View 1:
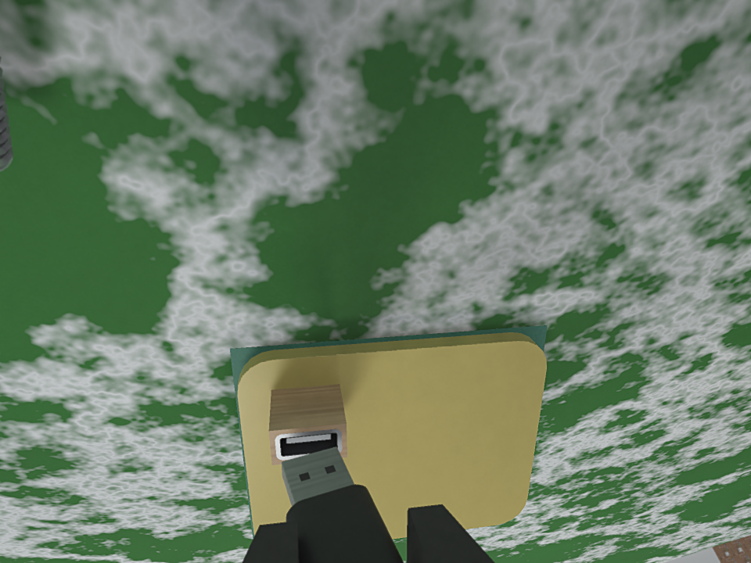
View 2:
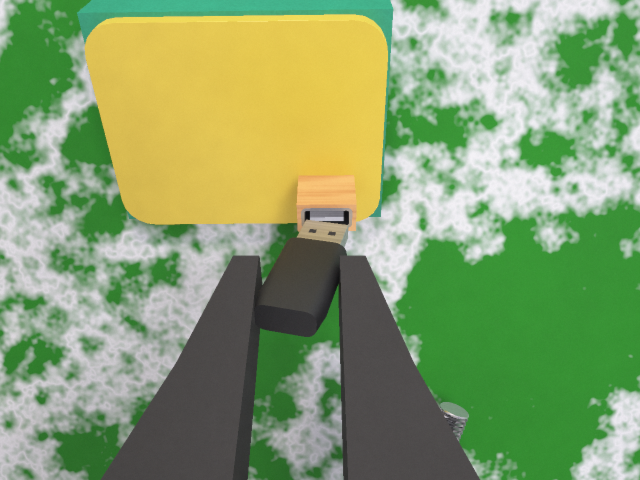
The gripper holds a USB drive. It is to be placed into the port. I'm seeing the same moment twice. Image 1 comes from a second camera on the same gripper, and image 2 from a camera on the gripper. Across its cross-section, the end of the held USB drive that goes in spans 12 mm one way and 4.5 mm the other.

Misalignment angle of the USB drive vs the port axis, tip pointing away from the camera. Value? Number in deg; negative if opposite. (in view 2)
5
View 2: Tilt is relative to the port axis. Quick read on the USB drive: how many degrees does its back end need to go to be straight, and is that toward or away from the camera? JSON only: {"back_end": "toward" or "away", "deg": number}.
{"back_end": "away", "deg": 5}
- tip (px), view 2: [327, 228]
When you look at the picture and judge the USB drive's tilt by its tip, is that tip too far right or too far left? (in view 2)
The tip is too far right.
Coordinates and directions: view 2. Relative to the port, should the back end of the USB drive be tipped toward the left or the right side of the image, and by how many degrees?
Toward the right side, 14 degrees
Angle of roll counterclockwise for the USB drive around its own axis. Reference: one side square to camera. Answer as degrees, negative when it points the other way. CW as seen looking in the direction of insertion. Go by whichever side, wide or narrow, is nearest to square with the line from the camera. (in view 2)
20
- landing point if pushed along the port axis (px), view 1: [308, 444]
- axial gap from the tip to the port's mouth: 5.2 mm
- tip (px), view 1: [309, 461]
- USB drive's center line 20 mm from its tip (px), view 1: [341, 541]
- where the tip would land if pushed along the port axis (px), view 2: [326, 218]
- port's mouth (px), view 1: [309, 444]
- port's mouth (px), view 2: [326, 218]
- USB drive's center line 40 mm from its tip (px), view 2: [285, 319]
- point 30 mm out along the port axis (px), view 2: [327, 288]
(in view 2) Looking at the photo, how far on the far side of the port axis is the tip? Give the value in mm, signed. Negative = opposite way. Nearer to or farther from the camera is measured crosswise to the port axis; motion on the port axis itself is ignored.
0.0
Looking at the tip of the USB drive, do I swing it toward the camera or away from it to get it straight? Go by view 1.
Away
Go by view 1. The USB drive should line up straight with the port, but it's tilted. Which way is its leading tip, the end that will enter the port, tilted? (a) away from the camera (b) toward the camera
b
